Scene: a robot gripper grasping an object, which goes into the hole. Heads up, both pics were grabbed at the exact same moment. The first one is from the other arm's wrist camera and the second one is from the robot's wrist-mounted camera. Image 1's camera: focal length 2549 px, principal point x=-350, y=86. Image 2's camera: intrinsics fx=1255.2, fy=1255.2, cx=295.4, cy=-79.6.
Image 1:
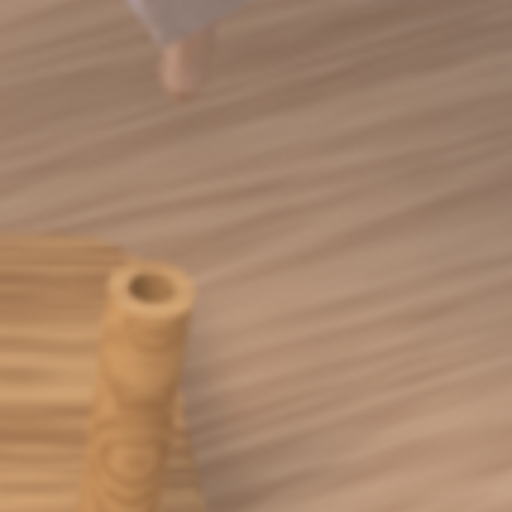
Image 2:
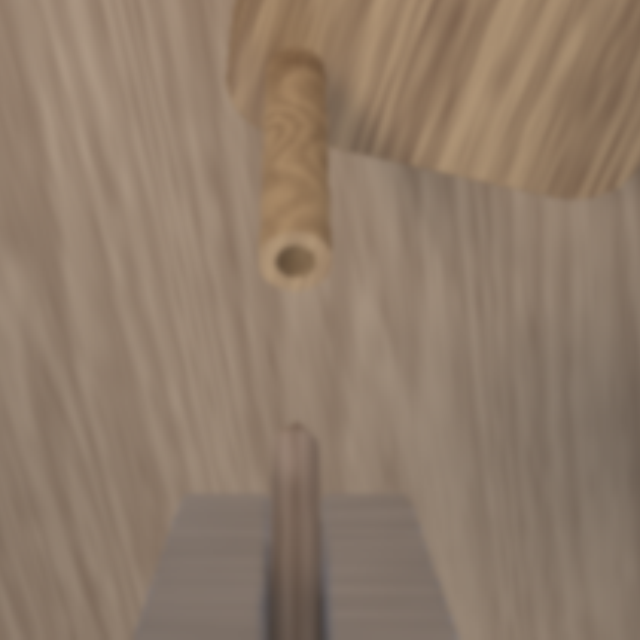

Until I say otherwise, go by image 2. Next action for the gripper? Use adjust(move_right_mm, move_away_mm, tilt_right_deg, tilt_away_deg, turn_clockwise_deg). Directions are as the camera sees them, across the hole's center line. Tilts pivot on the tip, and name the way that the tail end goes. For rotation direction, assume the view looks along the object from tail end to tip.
adjust(0.0, -0.1, 0, 0, 0)
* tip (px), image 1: x=180, y=100
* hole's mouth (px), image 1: x=151, y=288
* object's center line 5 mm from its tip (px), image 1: x=186, y=59
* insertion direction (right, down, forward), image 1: [0.01, 0.79, 0.62]
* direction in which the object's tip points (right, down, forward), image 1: [0.01, 0.79, 0.62]
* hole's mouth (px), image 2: x=295, y=261
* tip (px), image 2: x=295, y=425
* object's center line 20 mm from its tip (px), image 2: x=295, y=605
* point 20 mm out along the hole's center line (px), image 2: x=295, y=389
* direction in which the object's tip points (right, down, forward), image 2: [0.00, -0.42, 0.91]
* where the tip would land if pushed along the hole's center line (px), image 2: x=295, y=262
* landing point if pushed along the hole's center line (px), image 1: x=152, y=288
